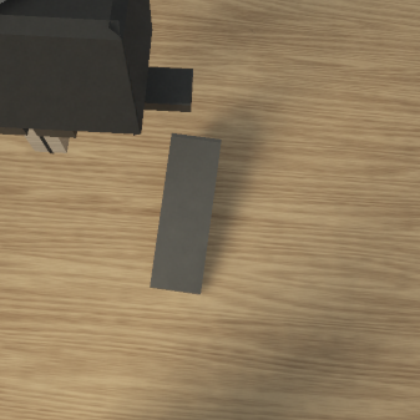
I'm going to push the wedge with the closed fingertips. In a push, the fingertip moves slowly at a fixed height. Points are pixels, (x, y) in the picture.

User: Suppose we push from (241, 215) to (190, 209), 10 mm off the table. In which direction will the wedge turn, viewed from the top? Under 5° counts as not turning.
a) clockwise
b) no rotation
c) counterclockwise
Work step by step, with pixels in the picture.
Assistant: In the picture, it goes mostly left.
The center of mass is at (188, 197).
The push's line passes below the center of mass.
Pushing left, below the center of mass, turns it clockwise.
Answer: a
